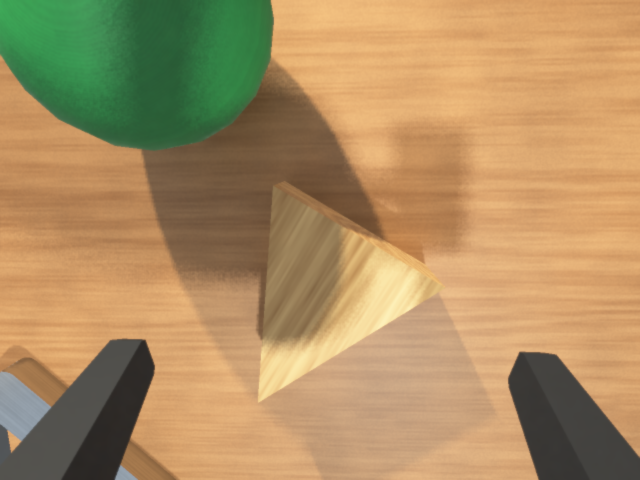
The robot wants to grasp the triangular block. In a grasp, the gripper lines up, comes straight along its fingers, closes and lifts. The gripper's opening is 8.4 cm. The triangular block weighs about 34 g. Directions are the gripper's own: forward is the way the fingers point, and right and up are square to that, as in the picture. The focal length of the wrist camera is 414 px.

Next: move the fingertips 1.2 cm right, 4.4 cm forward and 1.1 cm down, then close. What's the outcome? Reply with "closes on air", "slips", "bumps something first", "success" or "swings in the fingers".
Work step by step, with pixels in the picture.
Open fingertips: (240, 270) and (494, 277)
Their height above the table: 1.8 cm
Way in: clear.
The fingers overlap it by 1.5 cm from their tips.
Width at the pads: 5.4 cm
Once gripped, the pads press on it head-on.
Weight: about 34 g
Center of mass: (325, 282)
The pads can hold that.
Answer: success

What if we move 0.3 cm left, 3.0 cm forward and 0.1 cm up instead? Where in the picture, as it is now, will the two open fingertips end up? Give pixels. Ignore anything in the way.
(177, 268) and (467, 275)

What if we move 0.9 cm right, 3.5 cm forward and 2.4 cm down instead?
(231, 316) and (483, 324)

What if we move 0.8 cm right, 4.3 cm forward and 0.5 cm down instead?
(228, 255) and (489, 262)
